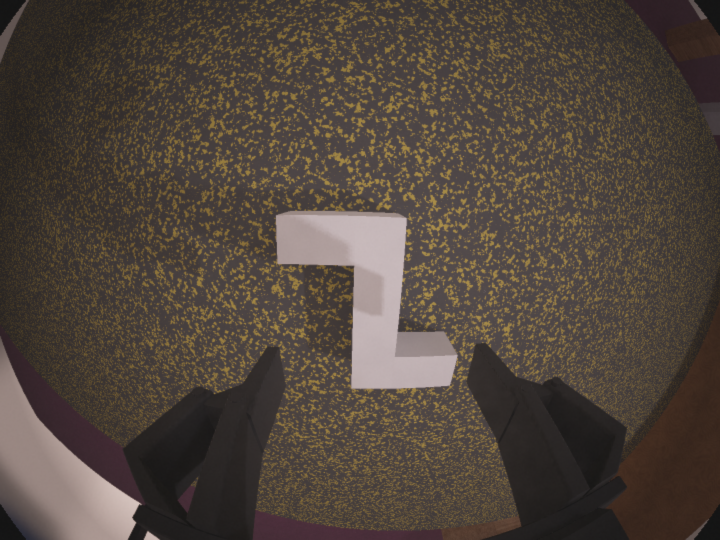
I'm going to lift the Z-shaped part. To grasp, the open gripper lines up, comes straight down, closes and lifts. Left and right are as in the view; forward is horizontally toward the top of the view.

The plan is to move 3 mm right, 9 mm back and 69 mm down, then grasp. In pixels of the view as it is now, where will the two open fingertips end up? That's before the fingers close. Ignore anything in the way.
[312, 319] and [436, 318]

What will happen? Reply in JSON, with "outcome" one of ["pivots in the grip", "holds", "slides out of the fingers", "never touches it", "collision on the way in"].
{"outcome": "holds"}
